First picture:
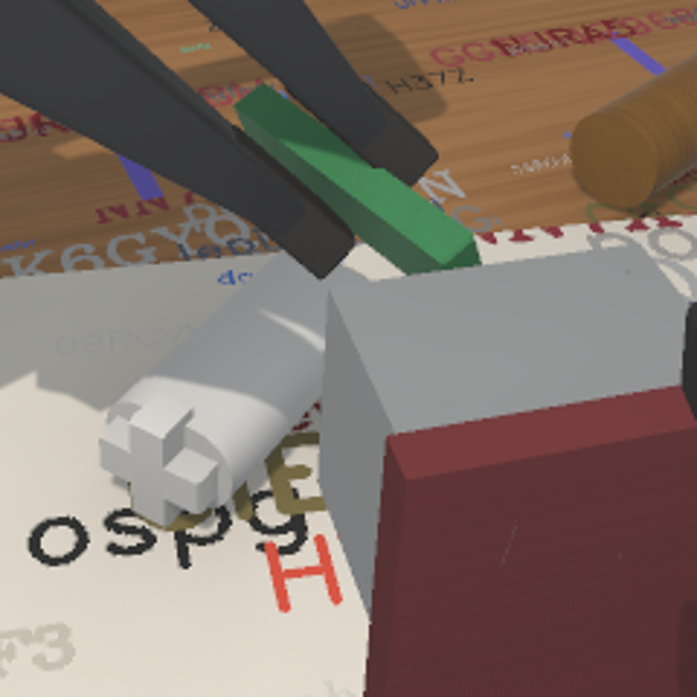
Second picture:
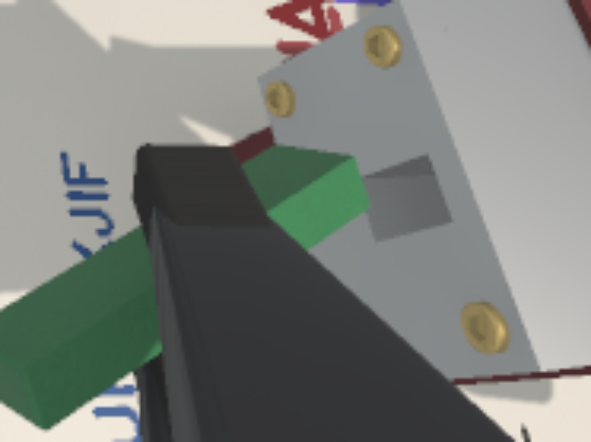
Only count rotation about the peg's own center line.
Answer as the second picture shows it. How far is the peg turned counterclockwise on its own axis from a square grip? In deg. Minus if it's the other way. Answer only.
22

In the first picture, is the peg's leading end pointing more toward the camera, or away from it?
toward
